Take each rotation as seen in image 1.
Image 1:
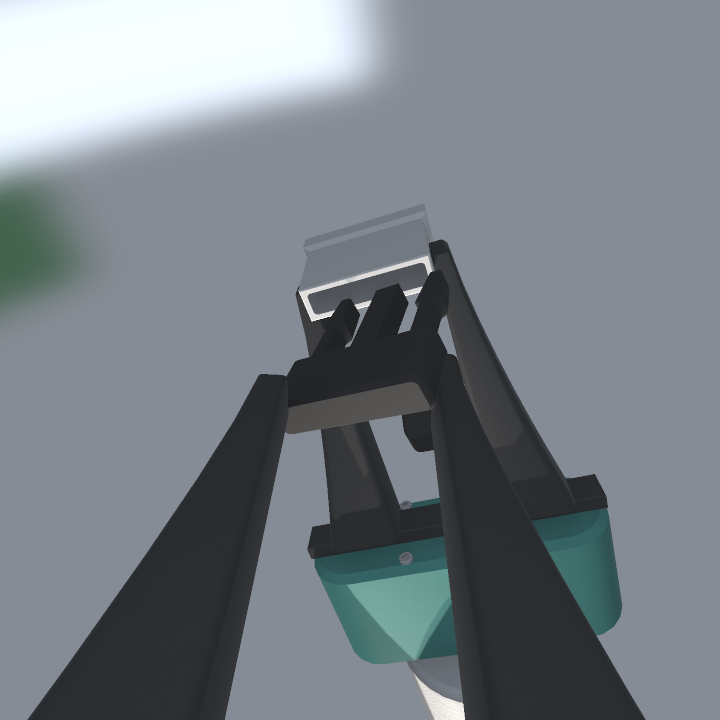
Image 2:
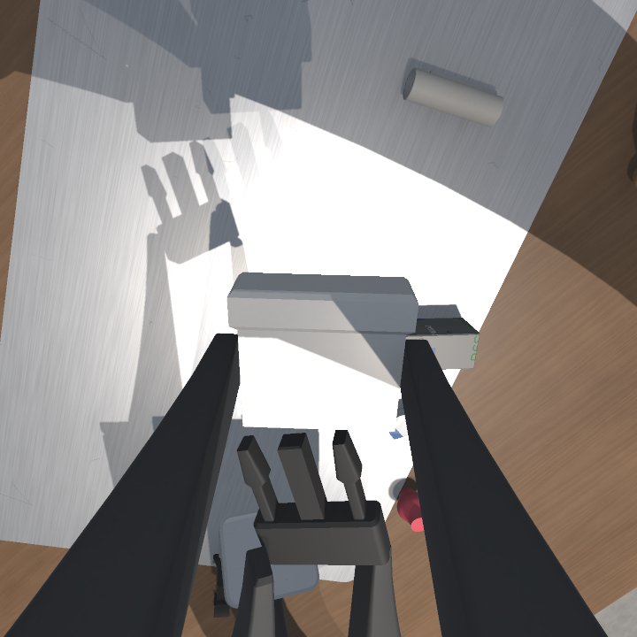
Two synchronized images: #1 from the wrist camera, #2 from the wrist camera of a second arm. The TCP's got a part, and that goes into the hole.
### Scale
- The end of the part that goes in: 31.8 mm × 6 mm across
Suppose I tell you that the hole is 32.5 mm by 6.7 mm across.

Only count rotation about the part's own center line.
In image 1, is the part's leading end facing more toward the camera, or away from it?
away
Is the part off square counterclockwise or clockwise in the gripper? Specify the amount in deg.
counterclockwise, 30°
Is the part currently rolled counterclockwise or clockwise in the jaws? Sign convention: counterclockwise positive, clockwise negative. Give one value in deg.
30
